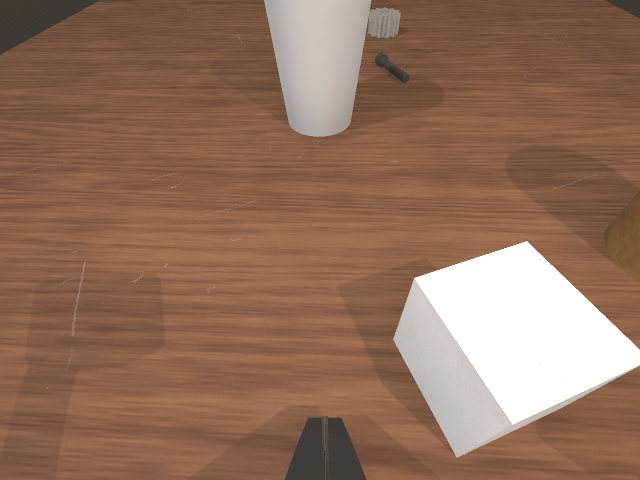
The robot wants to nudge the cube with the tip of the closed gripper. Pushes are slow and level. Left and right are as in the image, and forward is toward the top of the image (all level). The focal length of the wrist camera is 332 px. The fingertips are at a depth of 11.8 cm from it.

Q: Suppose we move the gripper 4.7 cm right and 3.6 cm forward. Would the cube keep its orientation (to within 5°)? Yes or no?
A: No

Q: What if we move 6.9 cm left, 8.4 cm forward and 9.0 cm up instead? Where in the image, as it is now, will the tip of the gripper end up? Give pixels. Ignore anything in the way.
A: (107, 66)
